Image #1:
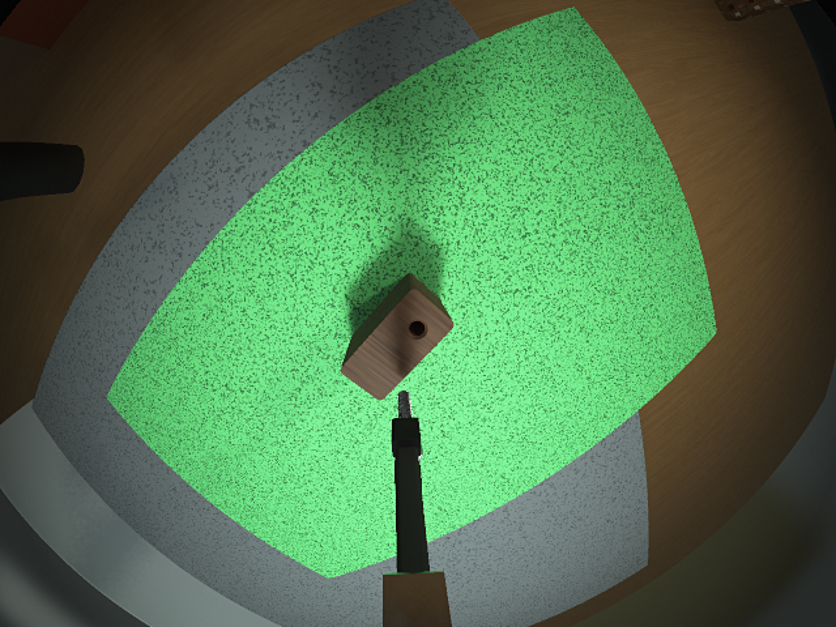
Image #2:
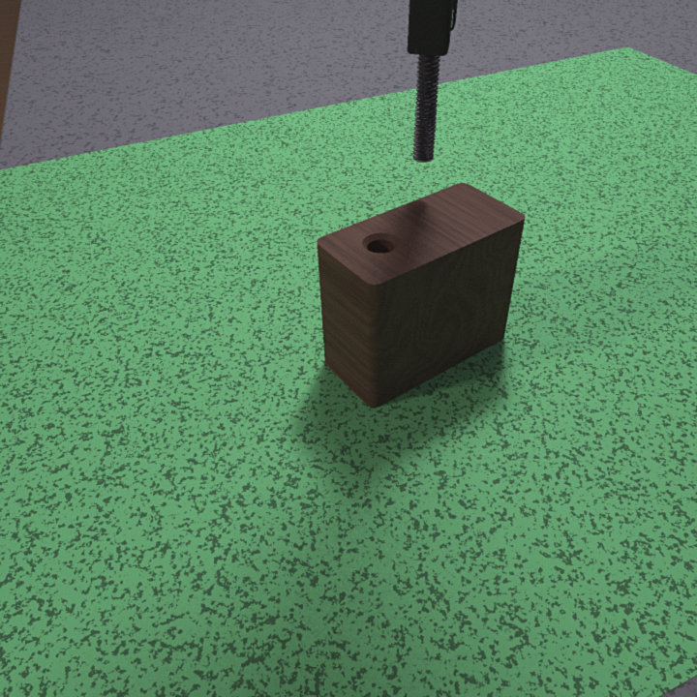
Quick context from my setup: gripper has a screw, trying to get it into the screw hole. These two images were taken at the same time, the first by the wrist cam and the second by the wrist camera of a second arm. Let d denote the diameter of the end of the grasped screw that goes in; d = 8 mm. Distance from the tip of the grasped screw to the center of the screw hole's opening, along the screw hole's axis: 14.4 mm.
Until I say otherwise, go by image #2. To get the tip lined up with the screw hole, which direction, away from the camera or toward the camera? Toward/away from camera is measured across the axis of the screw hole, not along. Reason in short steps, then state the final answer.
Image #2: tip at (423, 159), screw hole at (380, 242)
Image #1: tip at (403, 395), screw hole at (417, 329)
Let g be the gap along the axis, d the offset away from image #2's camera, and s the offset to the right in image #2
s ≈ 14.1 mm
In image #2 it looks 30.5 mm out along the axis: 0.84 g + 0.54 d - 0.02 s = 30.5
In image #1 it looks 36.6 mm out along the axis: 0.34 g + 0.94 d - 0.06 s = 36.6
Solving: g = 14.4 mm, d = 34.6 mm
Final answer: Toward
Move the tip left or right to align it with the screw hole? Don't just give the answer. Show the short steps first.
Tip at (423, 159), screw hole at (380, 242)
Gap along the axis ≈ 14.4 mm
Pushed straight in, it lands at (421, 194)
Its miss has a component of 38.9 px right
Scale that way ≈ 2.75 px/mm
Offset = 38.9 / 2.75 = 14.1 mm
Final answer: Left
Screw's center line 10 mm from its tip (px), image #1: (404, 405)
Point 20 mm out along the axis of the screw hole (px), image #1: (419, 341)
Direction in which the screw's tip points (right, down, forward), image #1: [-0.08, -0.43, 0.90]
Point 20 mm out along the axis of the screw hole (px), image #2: (381, 190)
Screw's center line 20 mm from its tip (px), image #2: (426, 103)
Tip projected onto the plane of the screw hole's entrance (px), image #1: (402, 383)
